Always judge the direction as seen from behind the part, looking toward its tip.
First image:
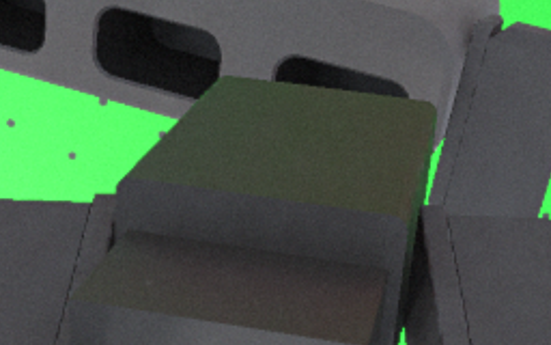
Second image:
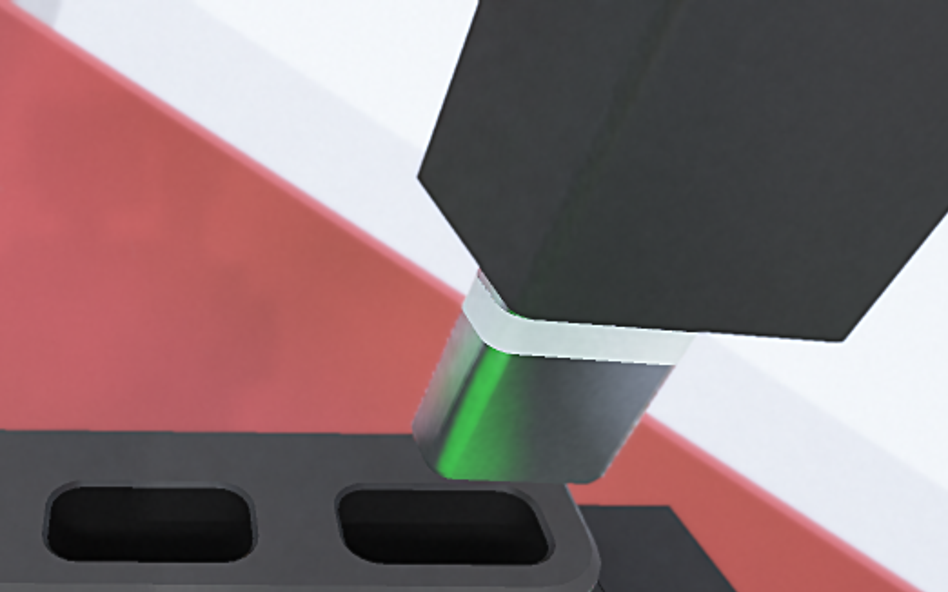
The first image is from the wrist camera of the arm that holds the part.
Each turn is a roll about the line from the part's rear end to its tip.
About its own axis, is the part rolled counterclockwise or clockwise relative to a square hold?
Clockwise
